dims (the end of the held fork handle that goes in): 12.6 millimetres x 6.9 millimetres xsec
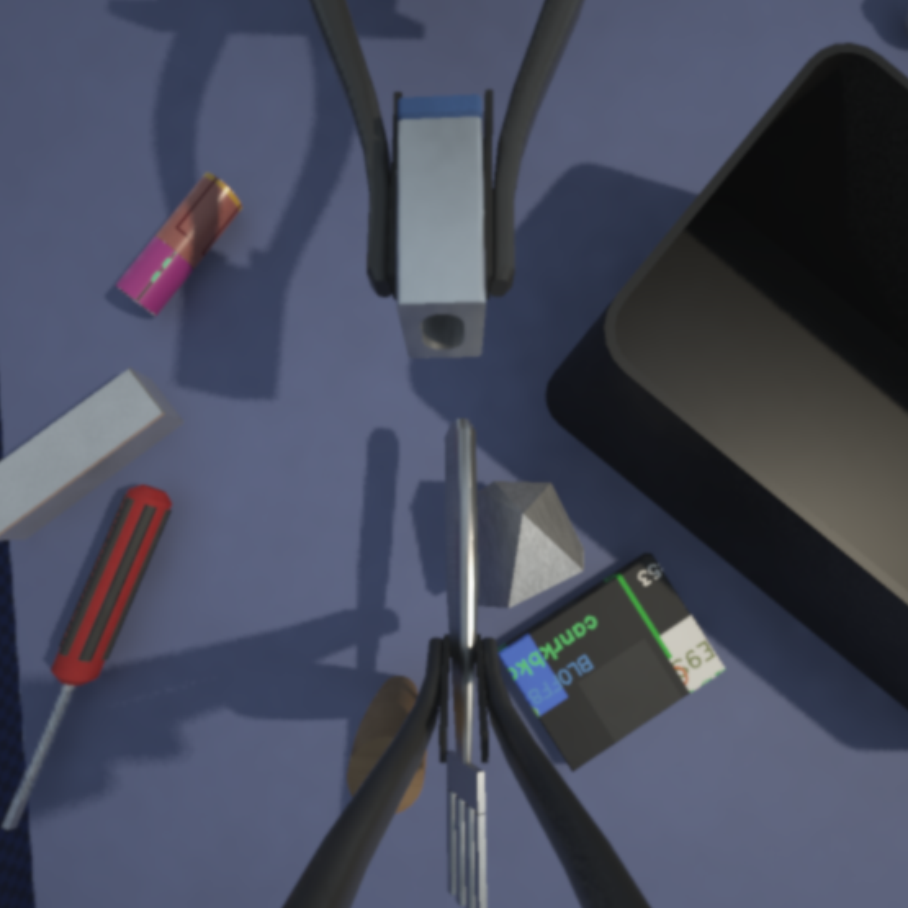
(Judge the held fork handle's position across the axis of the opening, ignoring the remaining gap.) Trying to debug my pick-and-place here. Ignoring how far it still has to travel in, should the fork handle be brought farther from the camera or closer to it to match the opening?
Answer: Closer
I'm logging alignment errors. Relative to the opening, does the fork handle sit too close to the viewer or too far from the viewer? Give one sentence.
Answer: It sits too far from the viewer.
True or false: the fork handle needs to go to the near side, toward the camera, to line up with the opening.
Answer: True
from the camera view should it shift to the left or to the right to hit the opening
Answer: to the left
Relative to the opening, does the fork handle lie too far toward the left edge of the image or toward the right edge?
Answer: It lies too far toward the right edge.
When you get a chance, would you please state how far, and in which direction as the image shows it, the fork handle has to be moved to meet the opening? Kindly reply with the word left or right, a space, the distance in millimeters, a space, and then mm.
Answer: left 3.7 mm
